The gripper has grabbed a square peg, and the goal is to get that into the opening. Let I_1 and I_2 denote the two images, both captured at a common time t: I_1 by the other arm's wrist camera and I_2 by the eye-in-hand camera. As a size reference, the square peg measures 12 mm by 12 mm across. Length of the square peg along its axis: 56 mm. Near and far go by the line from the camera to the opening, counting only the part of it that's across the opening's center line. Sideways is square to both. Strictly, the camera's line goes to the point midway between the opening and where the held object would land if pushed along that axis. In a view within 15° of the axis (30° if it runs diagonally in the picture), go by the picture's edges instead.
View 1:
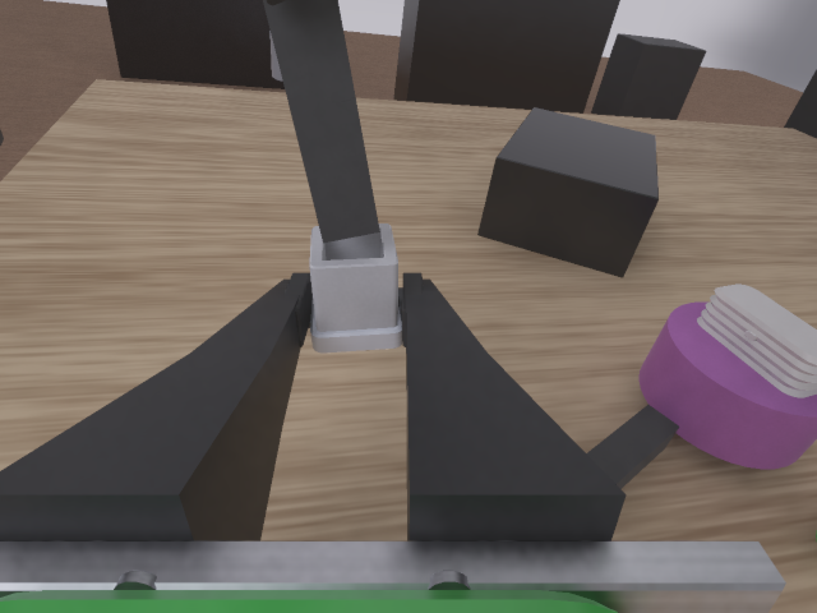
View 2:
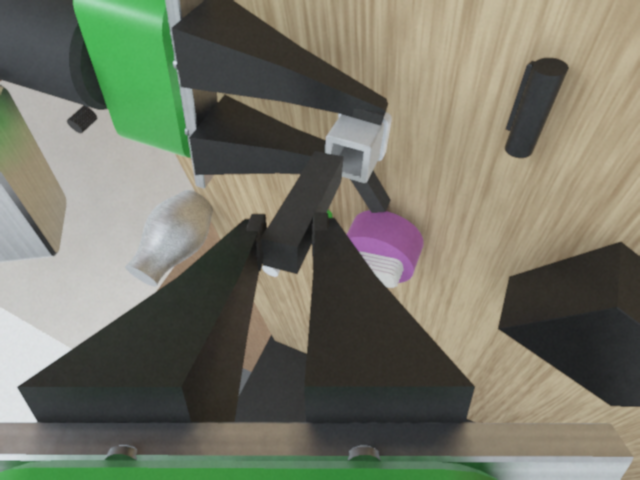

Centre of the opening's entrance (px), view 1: (352, 243)
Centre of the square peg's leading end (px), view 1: (350, 226)
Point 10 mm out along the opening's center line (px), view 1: (350, 203)
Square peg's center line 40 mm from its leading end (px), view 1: (305, 17)
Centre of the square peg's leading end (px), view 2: (328, 166)
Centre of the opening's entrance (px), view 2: (346, 160)
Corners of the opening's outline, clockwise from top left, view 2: (332, 143), (363, 151), (360, 177), (330, 168)
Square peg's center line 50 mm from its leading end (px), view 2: (285, 244)
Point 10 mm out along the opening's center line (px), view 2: (338, 175)
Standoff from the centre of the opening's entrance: 7 mm
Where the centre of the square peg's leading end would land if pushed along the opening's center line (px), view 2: (334, 156)
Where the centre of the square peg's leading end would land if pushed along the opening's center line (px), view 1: (351, 255)
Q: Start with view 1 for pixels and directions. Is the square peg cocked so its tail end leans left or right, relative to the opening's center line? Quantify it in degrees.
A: Left, 8°
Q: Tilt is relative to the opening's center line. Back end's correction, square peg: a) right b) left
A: a
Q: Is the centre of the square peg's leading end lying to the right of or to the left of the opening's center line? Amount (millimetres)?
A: 0 mm
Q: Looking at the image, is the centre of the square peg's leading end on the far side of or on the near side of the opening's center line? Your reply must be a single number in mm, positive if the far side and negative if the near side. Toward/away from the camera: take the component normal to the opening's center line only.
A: -5
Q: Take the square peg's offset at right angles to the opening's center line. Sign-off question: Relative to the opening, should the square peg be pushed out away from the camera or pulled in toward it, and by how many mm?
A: Out away from the camera, 5 mm
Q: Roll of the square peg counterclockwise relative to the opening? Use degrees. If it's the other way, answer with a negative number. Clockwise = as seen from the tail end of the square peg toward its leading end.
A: 2
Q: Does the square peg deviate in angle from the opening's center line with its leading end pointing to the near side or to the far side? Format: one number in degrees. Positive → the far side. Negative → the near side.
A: -6
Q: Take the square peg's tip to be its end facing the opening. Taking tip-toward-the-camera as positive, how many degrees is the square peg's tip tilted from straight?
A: 6 degrees
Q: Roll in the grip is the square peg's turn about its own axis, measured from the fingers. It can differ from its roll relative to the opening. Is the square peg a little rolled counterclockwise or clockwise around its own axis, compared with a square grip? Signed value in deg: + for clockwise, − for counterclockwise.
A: 3
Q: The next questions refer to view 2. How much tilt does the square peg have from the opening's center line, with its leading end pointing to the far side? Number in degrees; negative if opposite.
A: 10
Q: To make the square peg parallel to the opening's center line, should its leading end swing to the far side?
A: No
